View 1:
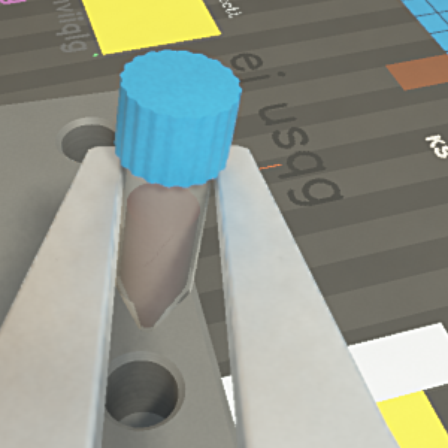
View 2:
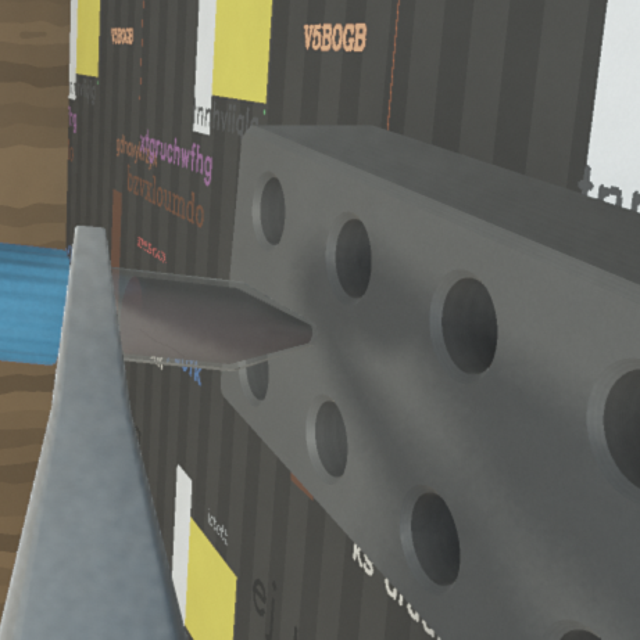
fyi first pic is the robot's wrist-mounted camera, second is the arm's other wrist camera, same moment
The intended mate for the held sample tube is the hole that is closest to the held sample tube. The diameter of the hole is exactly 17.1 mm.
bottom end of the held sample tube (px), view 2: (312, 334)
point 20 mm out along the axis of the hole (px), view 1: (137, 337)
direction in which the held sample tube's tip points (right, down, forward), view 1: [-0.11, 0.76, 0.64]
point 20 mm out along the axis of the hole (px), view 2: (355, 330)

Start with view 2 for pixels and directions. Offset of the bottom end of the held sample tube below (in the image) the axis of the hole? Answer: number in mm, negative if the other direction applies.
0.3

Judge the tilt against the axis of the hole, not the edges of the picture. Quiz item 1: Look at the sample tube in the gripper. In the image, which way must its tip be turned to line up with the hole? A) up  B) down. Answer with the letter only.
A
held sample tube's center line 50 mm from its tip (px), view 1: (176, 116)
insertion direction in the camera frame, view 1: [0.01, 0.71, 0.71]
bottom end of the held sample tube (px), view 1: (146, 324)
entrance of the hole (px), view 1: (140, 389)
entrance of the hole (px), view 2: (461, 326)
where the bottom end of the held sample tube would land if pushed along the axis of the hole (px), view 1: (149, 404)

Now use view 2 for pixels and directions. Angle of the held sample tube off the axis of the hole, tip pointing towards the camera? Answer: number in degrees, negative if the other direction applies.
0.5
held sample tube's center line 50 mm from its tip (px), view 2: (16, 303)

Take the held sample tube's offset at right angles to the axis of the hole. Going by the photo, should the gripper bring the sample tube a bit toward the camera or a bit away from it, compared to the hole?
A bit away from the camera, 4.3 mm.

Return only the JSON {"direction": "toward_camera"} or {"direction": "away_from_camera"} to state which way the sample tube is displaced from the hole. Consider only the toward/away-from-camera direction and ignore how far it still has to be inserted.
{"direction": "toward_camera"}
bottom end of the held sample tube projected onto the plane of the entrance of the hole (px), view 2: (476, 327)
